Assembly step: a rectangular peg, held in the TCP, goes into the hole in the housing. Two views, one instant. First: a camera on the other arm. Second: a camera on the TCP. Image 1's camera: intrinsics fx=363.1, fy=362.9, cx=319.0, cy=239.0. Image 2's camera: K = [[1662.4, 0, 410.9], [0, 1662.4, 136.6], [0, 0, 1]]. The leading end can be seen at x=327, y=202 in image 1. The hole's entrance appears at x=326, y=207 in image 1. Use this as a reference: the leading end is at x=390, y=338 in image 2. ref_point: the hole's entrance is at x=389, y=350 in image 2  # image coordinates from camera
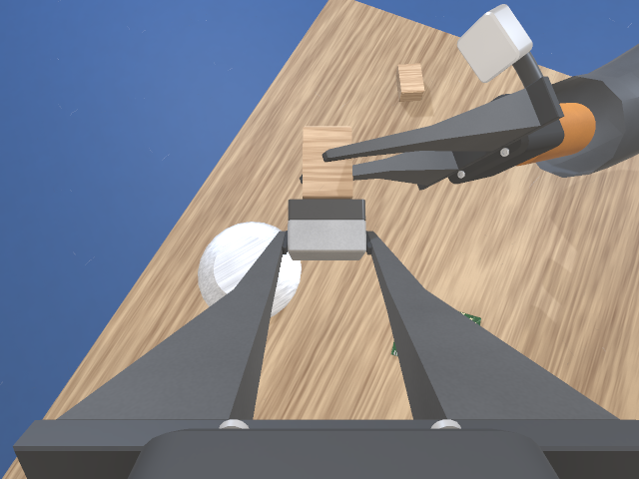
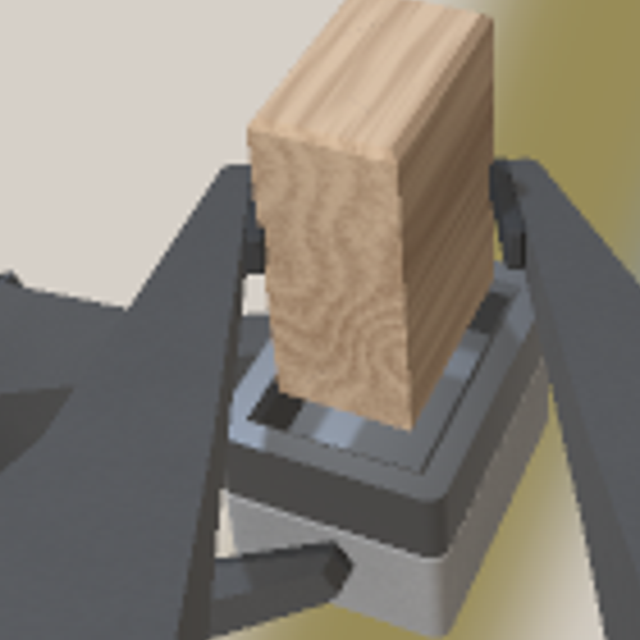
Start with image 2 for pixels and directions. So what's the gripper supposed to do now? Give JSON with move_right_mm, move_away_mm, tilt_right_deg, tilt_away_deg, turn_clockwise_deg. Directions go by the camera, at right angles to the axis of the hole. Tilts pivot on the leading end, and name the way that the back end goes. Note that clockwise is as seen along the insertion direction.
{"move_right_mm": -0.2, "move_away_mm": 0.7, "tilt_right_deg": 0, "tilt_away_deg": 0, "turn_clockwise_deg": 0}
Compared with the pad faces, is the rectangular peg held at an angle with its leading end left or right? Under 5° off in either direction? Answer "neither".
neither
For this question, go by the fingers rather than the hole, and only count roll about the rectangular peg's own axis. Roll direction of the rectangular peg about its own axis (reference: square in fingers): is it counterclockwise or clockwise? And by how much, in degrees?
Clockwise, 25°
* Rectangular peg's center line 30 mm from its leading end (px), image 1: x=327, y=145
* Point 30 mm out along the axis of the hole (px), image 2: x=375, y=137
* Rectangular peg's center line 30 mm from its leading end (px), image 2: x=377, y=120
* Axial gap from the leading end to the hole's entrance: 2.7 mm
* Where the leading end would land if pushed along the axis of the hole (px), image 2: x=391, y=355
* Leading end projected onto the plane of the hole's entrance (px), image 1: x=327, y=207
